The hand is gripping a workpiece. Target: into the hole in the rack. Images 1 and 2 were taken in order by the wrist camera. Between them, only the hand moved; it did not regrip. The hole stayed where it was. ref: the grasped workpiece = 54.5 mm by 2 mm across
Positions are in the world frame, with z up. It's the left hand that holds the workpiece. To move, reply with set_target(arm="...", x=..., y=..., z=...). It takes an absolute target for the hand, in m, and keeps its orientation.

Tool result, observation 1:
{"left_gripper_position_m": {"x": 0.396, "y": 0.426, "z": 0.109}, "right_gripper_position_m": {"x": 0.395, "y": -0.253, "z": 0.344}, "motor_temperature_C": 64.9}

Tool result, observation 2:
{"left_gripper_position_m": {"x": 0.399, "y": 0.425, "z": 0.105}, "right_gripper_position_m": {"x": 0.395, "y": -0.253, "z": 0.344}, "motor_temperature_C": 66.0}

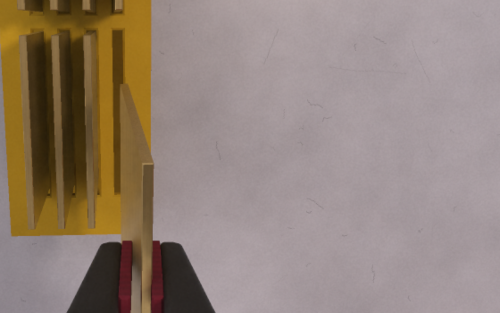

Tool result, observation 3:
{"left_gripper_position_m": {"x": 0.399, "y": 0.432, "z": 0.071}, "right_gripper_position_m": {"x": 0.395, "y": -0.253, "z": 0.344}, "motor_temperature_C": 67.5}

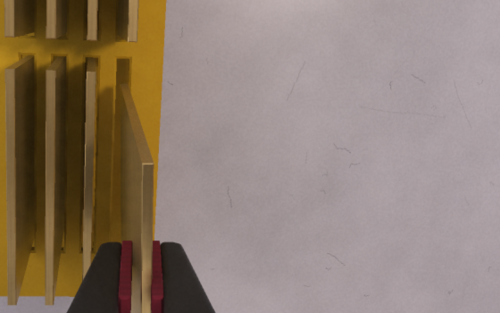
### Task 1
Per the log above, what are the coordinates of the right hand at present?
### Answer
{"x": 0.395, "y": -0.253, "z": 0.344}
